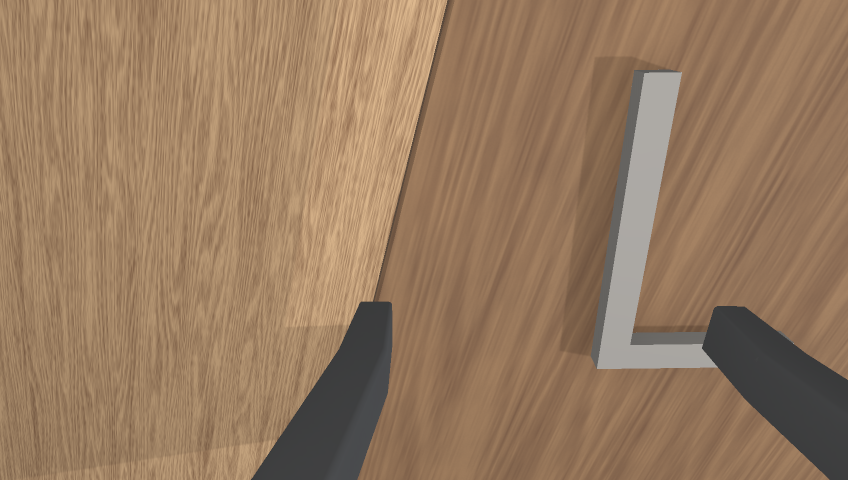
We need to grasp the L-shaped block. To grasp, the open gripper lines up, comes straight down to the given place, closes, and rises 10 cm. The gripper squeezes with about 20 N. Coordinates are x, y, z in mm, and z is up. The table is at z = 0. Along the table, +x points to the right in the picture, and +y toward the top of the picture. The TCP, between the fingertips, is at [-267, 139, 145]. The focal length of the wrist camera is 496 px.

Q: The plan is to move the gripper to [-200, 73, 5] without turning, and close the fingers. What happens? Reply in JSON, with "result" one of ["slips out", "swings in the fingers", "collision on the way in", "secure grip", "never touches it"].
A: {"result": "secure grip"}
